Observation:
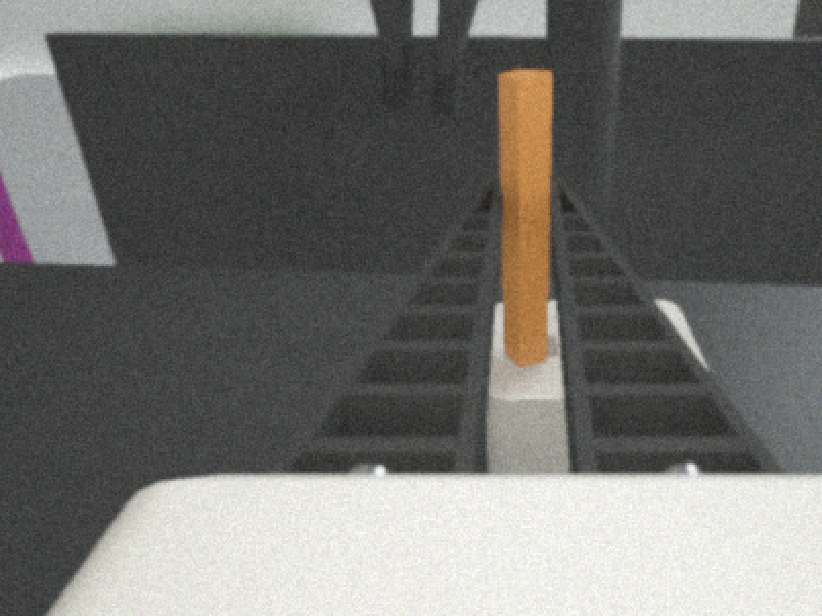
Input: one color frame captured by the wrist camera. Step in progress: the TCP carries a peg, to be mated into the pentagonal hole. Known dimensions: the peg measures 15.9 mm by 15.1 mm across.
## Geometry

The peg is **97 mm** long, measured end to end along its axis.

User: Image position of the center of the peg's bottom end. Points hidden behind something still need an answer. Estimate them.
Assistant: (527, 353)
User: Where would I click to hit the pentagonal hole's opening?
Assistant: (534, 345)
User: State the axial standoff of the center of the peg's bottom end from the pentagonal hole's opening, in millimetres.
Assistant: 1.5 mm
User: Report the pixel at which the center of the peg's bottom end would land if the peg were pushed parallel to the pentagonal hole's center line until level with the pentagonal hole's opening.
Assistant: (527, 356)
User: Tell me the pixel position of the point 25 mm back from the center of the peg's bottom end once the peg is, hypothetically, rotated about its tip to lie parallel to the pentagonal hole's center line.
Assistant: (527, 292)
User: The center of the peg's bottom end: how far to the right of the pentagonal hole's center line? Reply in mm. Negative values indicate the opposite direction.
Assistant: -2.6
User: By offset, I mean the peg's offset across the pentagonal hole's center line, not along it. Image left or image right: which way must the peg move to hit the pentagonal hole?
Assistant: Image right
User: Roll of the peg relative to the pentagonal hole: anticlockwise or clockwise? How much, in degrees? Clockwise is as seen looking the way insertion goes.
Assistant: clockwise, 2 degrees
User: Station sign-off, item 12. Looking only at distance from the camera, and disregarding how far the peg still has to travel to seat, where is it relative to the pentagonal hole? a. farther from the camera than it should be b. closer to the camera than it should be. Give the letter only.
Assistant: b
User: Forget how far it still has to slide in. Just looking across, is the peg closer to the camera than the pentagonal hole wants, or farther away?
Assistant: closer
